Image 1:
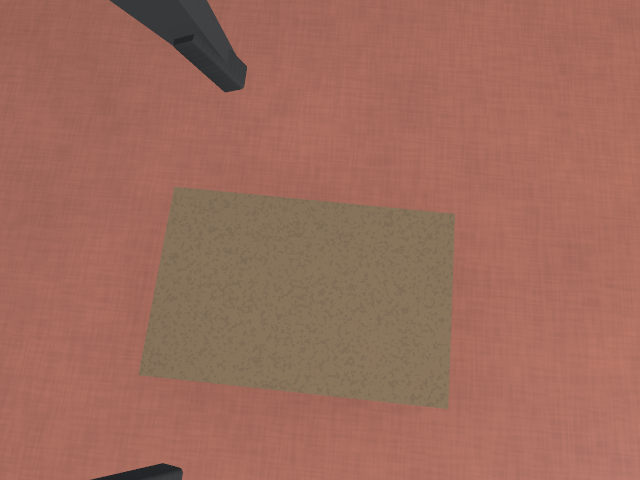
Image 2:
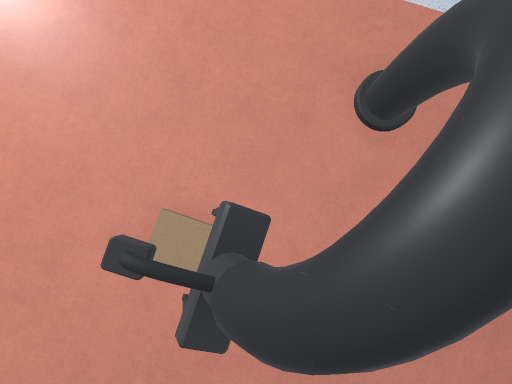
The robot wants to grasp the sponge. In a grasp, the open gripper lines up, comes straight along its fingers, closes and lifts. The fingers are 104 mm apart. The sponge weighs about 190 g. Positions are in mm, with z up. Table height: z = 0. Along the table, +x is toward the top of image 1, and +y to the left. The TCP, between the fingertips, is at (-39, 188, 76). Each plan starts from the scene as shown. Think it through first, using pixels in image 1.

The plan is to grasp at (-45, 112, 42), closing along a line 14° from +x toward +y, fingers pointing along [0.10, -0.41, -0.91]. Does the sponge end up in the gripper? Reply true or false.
Open fingertips: (408, 160) and (504, 457)
Their height above the table: 42 mm
Way in: clear.
Between the pads: nothing. They close 12 mm short of it.
Answer: false

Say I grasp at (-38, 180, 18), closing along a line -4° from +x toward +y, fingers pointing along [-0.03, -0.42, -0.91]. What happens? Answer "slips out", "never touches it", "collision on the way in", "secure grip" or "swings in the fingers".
Open fingertips: (249, 426) and (274, 166)
Their height above the table: 18 mm
Way in: clear.
The fingers overlap it by 15 mm from their tips.
Width at the pads: 71 mm
Once gripped, the pads press on it head-on.
Weight: about 190 g
Center of mass: (304, 296)
The pads can hold that.
Answer: secure grip

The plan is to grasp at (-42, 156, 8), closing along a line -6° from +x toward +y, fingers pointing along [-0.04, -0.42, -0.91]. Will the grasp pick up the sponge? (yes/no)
Open fingertips: (310, 432) and (335, 182)
Their height above the table: 8 mm
Way in: clear.
The fingers overlap it by 26 mm from their tips.
Width at the pads: 70 mm
Once gripped, the pads press on it head-on.
Weight: about 190 g
Center of mass: (304, 296)
The pads can hold that.
Answer: yes

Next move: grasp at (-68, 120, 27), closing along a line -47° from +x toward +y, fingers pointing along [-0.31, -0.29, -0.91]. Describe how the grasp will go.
Open fingertips: (317, 473) and (516, 269)
Their height above the table: 27 mm
Way in: clear.
The fingers overlap it by 6 mm from their tips.
They meet a corner or a slope.
That's too steep for friction to hold.
Answer: It slips out as the fingers close.

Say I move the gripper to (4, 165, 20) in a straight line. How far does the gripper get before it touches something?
Path of the gripper's tip: (206, 260) to (303, 186)
Height above the table: 76 mm to 20 mm
After 58 mm, a finger hits the sponge at (260, 354).
Answer: About 58 mm
